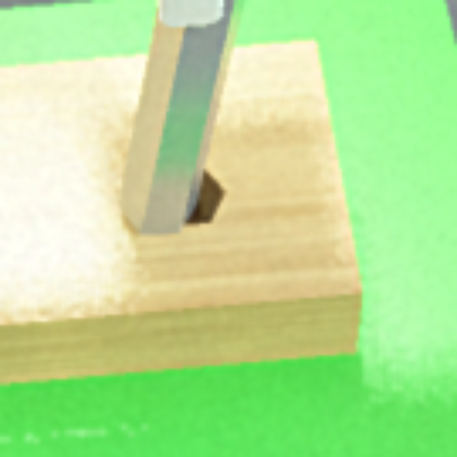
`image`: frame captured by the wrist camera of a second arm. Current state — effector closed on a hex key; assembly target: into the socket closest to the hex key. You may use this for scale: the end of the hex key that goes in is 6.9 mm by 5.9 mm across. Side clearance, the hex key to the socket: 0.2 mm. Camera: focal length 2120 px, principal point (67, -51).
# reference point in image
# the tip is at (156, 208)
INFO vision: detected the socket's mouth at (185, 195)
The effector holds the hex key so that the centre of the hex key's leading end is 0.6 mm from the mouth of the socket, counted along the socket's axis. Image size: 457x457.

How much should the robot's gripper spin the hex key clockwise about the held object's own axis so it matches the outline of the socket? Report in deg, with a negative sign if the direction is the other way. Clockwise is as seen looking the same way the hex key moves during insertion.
0
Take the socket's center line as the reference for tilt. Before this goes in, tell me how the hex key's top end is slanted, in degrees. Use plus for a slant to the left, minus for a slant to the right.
-8°
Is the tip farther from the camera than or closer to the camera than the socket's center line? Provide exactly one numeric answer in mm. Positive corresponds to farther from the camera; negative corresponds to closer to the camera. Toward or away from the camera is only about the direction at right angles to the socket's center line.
-2
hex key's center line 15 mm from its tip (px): (178, 105)
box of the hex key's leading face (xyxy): [124, 184, 187, 233]
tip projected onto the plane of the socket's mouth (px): (156, 212)
